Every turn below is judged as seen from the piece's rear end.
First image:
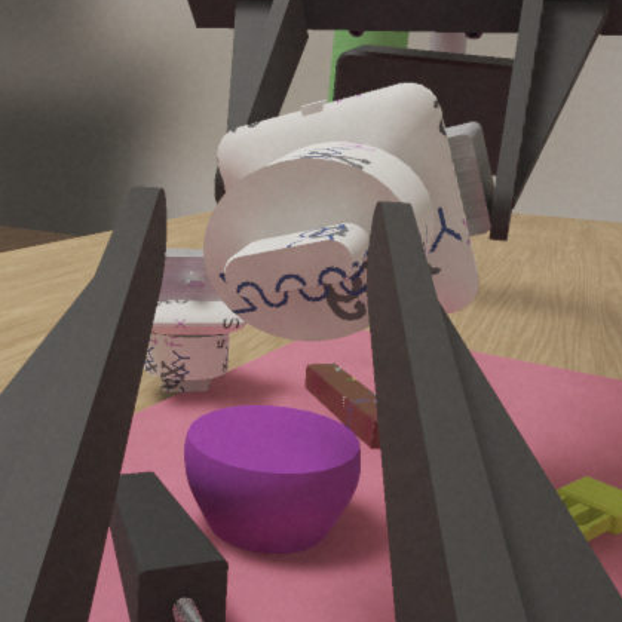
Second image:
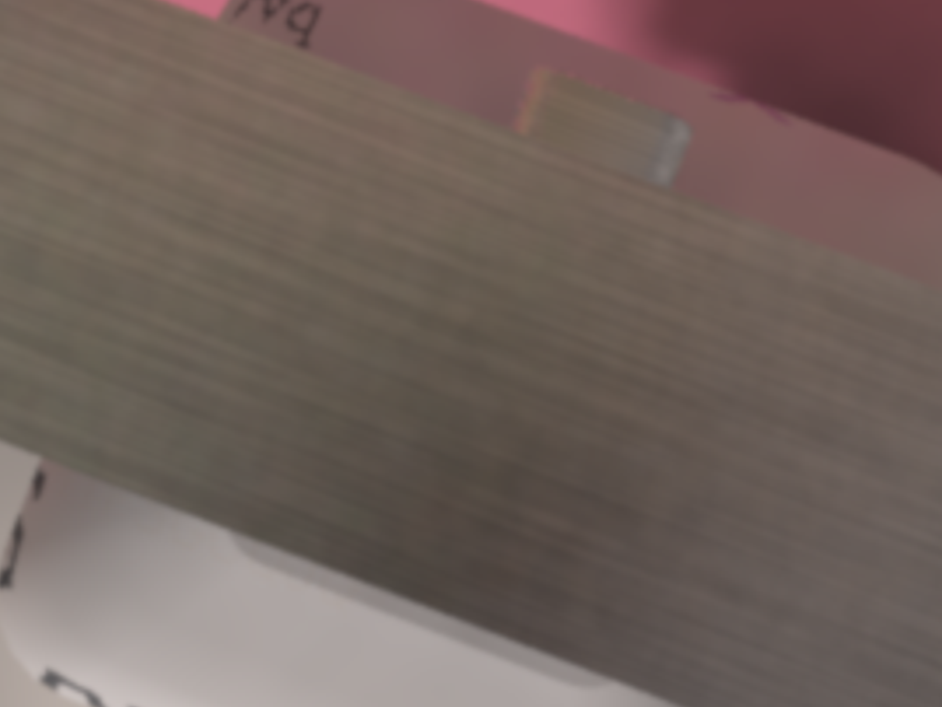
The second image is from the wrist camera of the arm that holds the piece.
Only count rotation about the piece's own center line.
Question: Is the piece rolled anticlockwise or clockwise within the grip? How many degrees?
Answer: 17° clockwise
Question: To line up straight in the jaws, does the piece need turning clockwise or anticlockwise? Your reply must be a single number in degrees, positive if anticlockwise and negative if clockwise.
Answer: +17
